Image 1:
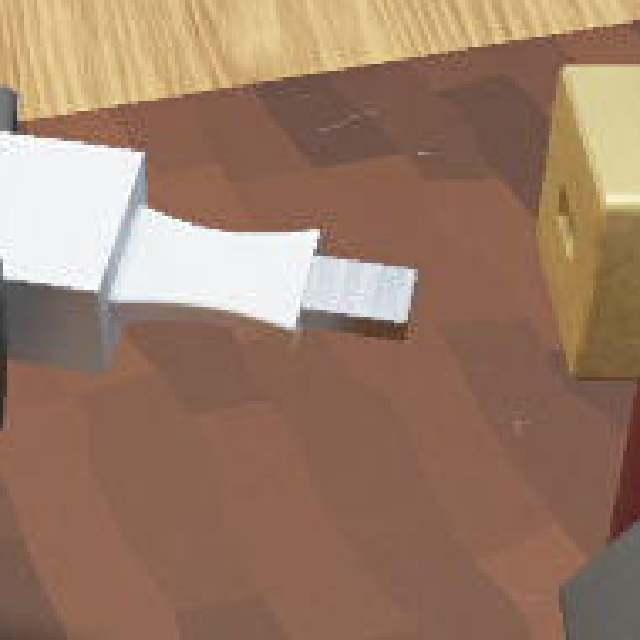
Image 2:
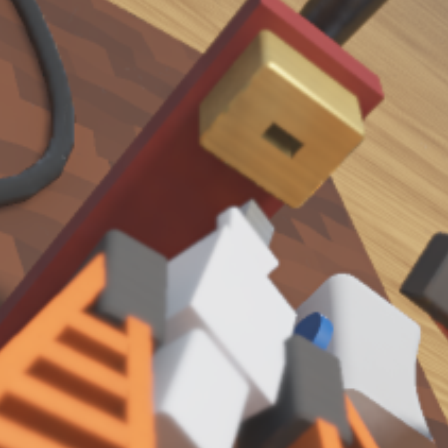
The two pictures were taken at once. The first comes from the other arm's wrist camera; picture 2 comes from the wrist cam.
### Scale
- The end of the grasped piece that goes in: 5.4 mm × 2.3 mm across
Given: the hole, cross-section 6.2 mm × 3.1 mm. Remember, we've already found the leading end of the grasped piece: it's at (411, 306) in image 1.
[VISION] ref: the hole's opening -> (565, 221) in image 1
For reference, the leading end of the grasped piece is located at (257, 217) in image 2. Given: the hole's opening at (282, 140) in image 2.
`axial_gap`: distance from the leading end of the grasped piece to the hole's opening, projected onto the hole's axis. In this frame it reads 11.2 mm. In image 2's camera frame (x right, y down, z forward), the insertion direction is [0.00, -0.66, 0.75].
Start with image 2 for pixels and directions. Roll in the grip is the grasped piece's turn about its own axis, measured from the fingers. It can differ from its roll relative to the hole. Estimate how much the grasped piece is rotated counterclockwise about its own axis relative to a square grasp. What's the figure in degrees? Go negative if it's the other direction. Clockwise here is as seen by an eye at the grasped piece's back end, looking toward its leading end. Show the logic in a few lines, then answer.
Across its leading end, its midline runs from (245, 203) to (268, 232)
Square in the fingers, that would run from (242, 206) to (271, 229)
So it's rolled about 15° clockwise
Answer: -15
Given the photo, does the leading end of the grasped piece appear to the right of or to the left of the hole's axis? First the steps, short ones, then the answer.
Leading end at (257, 217), hole at (282, 140)
Gap along the axis ≈ 11.2 mm
Pushed straight in, it lands at (254, 177)
Its miss has a component of 31.5 px left
Scale that way ≈ 6.63 px/mm
Offset = 31.5 / 6.63 = 4.8 mm
Answer: Left
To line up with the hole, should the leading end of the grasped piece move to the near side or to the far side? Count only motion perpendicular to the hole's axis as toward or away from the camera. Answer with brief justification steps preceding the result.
Image 2: leading end at (257, 217), hole at (282, 140)
Image 1: leading end at (411, 306), hole at (565, 221)
Let g be the gap along the axis, d the offset away from image 2's camera, and s the offset to the right in image 2
s ≈ -4.8 mm
In image 2 it looks 10.4 mm out along the axis: 0.48 g + 0.87 d + 0.03 s = 10.4
In image 1 it looks 11.7 mm out along the axis: 0.98 g - 0.03 d - 0.19 s = 11.7
Solving: g = 11.2 mm, d = 5.9 mm
Answer: Near side
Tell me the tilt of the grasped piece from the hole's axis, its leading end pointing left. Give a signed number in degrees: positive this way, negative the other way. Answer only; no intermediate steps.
-10
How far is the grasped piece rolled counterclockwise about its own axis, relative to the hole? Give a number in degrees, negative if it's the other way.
-13
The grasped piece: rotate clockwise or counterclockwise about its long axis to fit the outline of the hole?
Counterclockwise
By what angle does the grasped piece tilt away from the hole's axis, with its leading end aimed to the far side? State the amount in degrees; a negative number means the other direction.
10
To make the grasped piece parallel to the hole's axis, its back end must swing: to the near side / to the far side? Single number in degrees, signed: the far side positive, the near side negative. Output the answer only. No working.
10
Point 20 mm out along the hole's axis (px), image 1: (302, 220)
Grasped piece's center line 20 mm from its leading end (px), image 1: (160, 269)
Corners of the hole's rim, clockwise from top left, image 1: (562, 181), (574, 227), (569, 261), (557, 215)
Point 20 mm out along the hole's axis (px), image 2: (290, 213)
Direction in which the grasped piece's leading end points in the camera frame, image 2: [0.20, -0.53, 0.82]
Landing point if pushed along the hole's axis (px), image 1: (555, 306)
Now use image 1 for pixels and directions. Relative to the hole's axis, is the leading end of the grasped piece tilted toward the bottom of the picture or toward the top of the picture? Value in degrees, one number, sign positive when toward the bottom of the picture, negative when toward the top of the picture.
8
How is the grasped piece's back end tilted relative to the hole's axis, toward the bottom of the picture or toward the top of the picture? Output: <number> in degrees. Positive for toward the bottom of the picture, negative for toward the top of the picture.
-8
